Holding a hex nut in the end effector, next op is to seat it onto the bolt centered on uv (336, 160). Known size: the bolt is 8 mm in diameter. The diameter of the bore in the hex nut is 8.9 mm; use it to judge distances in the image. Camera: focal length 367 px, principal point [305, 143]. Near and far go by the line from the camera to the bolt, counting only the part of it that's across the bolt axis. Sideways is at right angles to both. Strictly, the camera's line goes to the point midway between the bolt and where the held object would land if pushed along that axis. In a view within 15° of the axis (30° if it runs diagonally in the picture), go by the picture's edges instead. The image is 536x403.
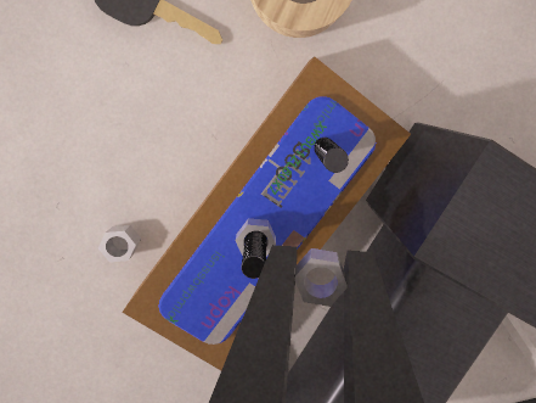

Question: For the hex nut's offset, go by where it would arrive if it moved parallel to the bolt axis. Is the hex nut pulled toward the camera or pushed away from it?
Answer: pushed
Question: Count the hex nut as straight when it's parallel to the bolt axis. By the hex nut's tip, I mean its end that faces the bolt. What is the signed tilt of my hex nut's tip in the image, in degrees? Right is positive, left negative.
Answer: 6°
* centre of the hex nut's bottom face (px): [320, 270]
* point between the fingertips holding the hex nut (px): [321, 255]
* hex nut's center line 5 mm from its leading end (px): [320, 279]
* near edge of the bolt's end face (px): [331, 149]
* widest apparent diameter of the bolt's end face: 25 px
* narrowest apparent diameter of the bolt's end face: 24 px
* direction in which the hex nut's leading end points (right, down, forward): [0.03, -0.14, 0.99]
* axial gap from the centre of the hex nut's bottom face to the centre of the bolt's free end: 10.1 mm
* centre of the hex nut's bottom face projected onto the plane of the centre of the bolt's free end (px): [316, 254]
